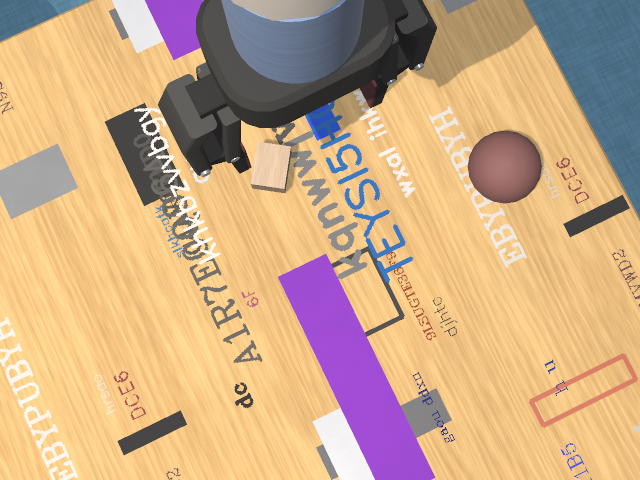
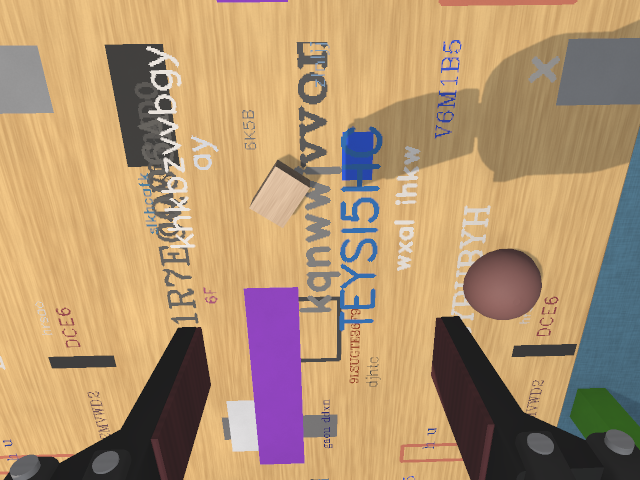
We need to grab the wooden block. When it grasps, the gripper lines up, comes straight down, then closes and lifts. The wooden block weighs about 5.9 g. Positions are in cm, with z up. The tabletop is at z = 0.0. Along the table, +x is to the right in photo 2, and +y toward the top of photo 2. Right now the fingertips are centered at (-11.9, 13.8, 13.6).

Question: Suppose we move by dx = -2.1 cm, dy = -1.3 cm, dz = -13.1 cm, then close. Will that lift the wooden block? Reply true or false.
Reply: false

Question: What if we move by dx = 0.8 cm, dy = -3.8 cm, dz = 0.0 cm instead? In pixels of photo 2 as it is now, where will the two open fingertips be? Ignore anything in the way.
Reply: (243, 449) and (445, 440)

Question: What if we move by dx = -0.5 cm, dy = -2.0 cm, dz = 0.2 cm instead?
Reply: (197, 411) and (412, 402)

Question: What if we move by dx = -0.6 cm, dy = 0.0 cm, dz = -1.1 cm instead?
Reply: (195, 335) and (405, 326)
